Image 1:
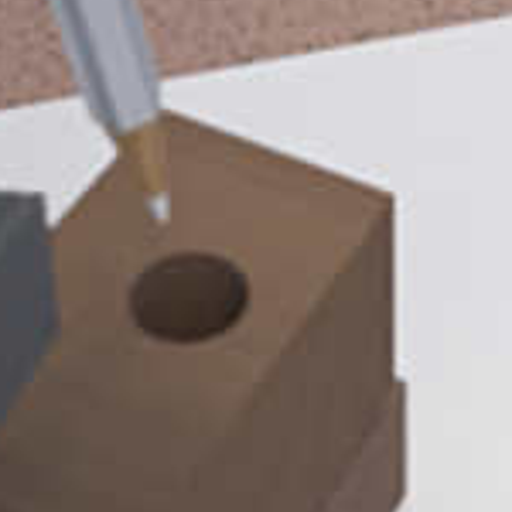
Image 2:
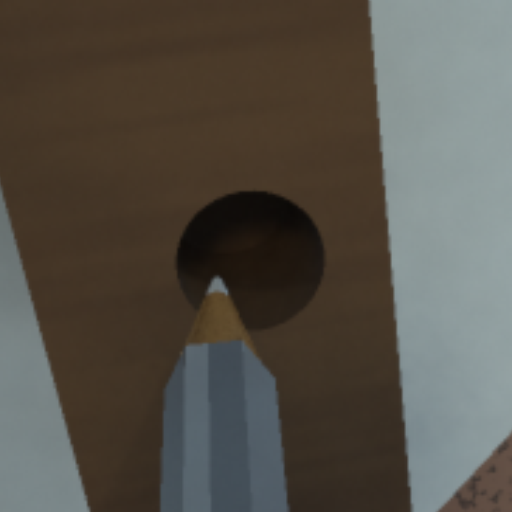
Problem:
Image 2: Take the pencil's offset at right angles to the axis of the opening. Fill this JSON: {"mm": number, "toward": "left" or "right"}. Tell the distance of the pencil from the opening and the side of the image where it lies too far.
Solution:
{"mm": 4.1, "toward": "left"}
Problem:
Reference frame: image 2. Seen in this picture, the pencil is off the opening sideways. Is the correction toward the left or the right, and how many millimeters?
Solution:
Toward the right, 4.1 mm
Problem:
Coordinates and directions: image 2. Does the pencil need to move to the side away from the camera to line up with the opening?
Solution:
Yes
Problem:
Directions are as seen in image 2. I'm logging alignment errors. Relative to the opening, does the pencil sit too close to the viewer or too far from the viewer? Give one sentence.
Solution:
It sits too close to the viewer.
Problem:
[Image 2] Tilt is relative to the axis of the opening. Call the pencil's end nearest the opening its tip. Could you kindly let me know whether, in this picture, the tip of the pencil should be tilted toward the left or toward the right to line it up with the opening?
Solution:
The tip should be tilted toward the left.
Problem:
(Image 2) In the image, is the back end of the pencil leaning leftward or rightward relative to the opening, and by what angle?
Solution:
Leftward, 6.9°
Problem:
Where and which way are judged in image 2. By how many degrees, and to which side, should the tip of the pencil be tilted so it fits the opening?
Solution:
6.9° to the left
